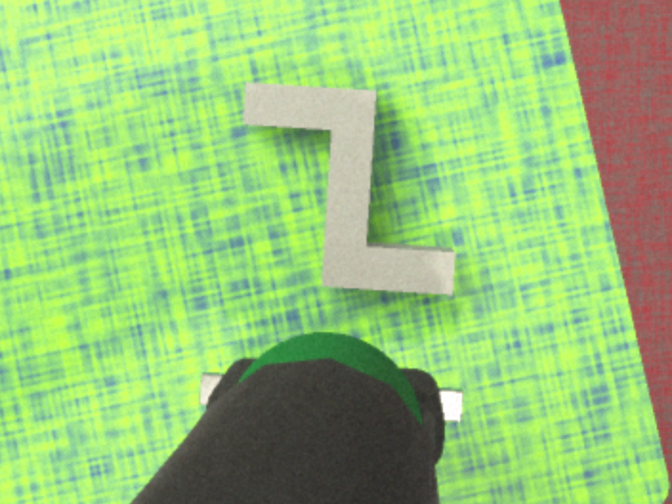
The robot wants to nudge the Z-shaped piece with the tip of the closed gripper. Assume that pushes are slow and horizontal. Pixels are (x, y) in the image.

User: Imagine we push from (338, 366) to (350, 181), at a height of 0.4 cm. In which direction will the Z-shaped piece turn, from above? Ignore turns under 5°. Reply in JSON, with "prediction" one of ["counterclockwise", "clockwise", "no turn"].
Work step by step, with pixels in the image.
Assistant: In the image, it goes mostly up.
The center of mass is at (349, 187).
The push's line passes through the center of mass.
Pushing up, through the center of mass, slides it with almost no turn.
Answer: {"prediction": "no turn"}
